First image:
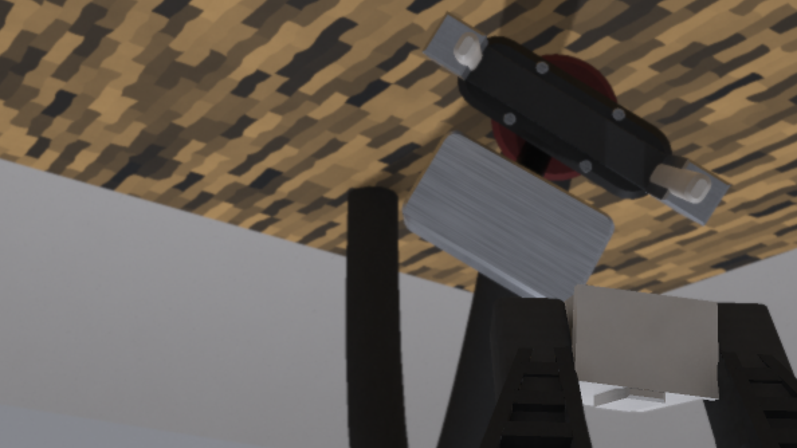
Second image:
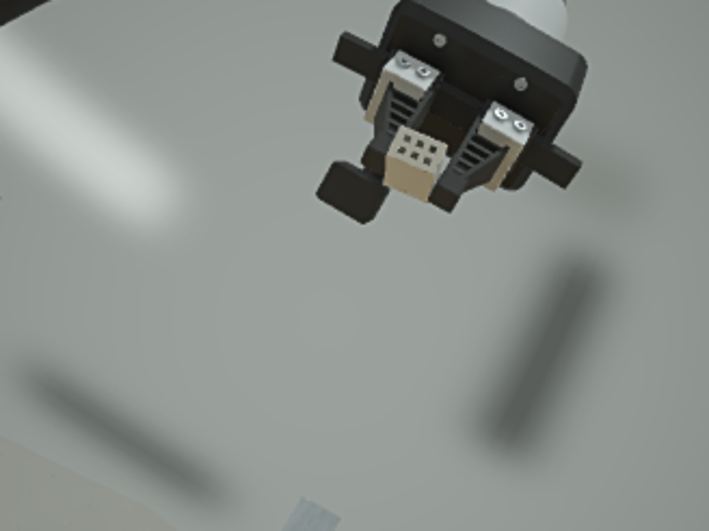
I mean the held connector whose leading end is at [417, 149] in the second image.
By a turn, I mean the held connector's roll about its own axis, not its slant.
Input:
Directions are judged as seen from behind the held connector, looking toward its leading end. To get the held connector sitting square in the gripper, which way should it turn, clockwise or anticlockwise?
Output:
Anticlockwise

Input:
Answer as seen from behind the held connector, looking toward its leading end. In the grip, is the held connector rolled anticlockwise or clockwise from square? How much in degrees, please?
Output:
Clockwise, 5°

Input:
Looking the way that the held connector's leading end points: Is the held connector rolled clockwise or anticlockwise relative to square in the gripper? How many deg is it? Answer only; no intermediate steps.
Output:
Clockwise, 5°
